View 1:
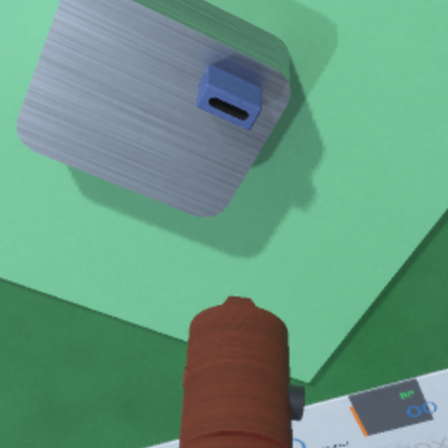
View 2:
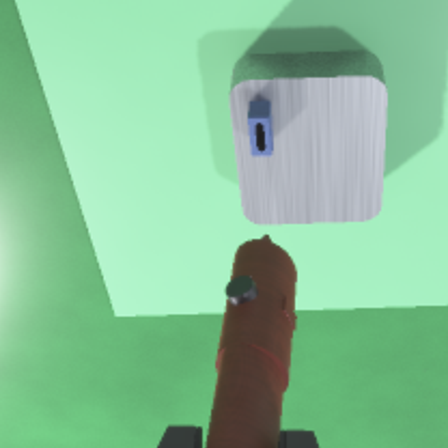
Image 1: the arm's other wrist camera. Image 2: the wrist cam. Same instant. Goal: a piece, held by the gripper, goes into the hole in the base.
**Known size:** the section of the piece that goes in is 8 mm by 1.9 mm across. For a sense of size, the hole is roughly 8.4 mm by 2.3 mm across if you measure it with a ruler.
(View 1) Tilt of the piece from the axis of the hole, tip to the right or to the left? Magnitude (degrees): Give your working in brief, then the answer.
Tip at (239, 298)
20 mm back along its center line: (237, 388)
If it were straight, that would be at (234, 393)
The difference has a component of 2.5 px to the right
At about 6.99 px/mm, that's 2.5 / 6.99 = 0.4 mm
Its rear end leans asin(0.4 / 20) = 1° that way, so its tip points to the left
Final answer: 1° left

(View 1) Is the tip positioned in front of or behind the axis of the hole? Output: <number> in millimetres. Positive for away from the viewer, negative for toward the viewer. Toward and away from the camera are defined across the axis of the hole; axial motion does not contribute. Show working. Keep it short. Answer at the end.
View 1: tip at (239, 298), hole at (228, 108)
View 2: tip at (269, 240), hole at (260, 137)
Let g be the gap along the axis, d the offset away from view 1's camera, and s the offset to the right in view 1
s ≈ 4.2 mm
In view 1 it looks 29.4 mm out along the axis: 0.51 g + 0.86 d - 0.02 s = 29.4
In view 2 it looks 20.1 mm out along the axis: 0.54 g - 0.41 d - 0.74 s = 20.1
Solving: g = 47.6 mm, d = 6.1 mm
Final answer: +6.1

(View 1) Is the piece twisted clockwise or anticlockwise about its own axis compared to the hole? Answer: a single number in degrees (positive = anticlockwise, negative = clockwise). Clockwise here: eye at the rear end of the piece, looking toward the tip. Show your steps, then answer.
Across its tip, its midline runs from (228, 297) to (251, 300)
Matched to the hole, that would run from (229, 294) to (250, 302)
So it's rolled about 17° anticlockwise
Final answer: +17

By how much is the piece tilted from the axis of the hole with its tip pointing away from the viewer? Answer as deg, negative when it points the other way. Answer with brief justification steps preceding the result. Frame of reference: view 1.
Tip at (239, 298)
20 mm back along its center line: (237, 388)
If it were straight, that would be at (234, 393)
The difference has a component of 5.1 px toward the viewer
At about 4.61 px/mm, that's 5.1 / 4.61 = 1.1 mm
Its rear end leans asin(1.1 / 20) = 3° that way, so its tip points away from the viewer
Final answer: +3

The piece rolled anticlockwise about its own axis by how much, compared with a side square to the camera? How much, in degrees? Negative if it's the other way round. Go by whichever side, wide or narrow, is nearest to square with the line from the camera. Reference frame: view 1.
-7

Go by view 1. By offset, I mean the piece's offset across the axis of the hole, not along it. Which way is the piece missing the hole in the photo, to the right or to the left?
It's missing it to the right.

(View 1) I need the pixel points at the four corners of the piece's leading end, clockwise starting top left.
(228, 295), (251, 298), (250, 302), (228, 299)

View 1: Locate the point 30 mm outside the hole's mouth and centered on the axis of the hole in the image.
(220, 201)

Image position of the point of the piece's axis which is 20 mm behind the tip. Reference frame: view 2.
(260, 314)

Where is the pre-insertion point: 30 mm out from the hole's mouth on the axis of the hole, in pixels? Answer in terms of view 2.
(255, 210)

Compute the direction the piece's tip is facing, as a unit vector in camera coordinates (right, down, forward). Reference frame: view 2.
[0.03, -0.68, 0.73]

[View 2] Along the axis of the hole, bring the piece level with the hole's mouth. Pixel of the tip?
(274, 115)

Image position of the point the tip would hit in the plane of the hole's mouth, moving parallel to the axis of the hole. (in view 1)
(248, 136)
